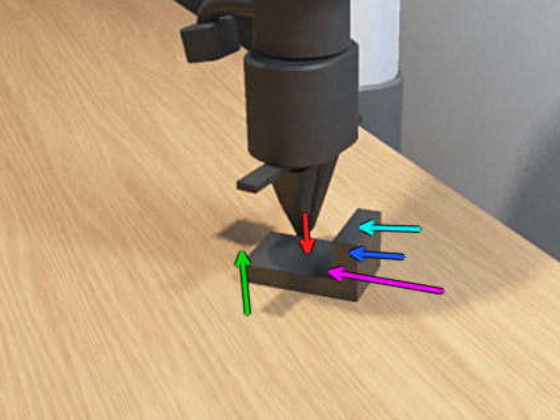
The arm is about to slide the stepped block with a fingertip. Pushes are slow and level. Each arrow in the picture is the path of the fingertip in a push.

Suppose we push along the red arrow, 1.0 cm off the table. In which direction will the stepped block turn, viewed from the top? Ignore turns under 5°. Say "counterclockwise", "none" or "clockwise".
counterclockwise

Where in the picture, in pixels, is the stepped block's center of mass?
(324, 259)

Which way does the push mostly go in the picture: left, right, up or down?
down

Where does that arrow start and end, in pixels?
From (305, 214) to (307, 251)
